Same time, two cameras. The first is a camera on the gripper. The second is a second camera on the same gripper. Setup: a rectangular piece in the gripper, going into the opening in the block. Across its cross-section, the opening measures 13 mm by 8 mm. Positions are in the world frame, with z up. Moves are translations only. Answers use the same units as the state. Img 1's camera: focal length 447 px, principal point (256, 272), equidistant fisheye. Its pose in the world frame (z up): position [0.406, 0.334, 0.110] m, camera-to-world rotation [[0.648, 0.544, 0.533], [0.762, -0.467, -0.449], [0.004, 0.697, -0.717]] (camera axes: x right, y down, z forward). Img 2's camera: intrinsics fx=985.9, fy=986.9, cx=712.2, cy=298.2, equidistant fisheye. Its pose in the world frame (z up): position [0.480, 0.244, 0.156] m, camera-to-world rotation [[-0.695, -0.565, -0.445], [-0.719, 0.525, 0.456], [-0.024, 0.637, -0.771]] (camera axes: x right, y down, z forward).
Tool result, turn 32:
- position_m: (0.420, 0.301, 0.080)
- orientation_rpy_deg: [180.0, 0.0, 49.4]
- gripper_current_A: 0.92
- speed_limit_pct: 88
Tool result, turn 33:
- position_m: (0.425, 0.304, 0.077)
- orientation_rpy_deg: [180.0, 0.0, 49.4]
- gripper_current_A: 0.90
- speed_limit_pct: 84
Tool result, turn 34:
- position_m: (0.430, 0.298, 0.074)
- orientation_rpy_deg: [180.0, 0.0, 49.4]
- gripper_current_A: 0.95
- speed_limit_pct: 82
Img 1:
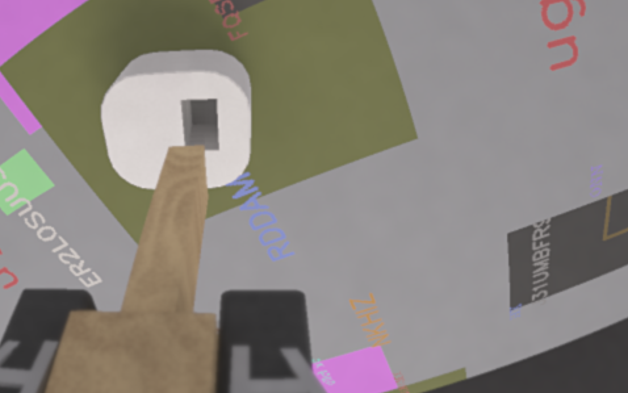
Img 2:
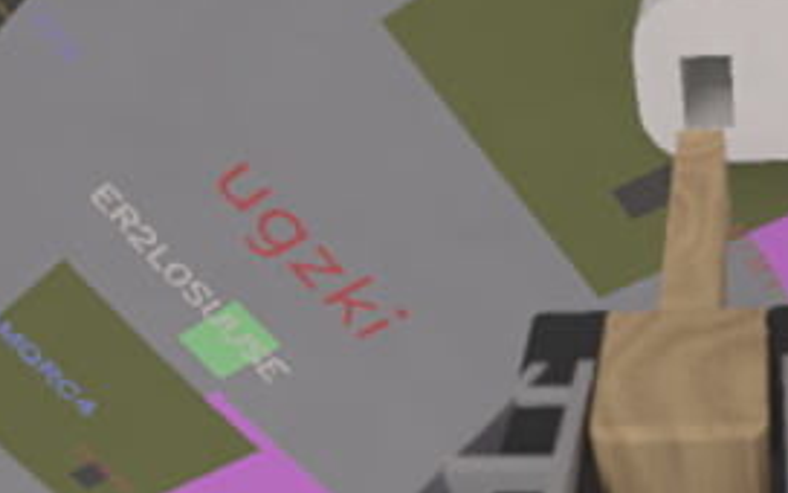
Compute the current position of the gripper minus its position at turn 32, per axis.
(0.010, -0.003, -0.006)

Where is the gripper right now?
(0.430, 0.298, 0.074)

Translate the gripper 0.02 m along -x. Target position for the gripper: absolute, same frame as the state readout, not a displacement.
(0.410, 0.298, 0.074)

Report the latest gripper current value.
0.95 A

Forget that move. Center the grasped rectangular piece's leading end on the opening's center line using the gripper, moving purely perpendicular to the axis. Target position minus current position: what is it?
(0.000, 0.000, 0.000)
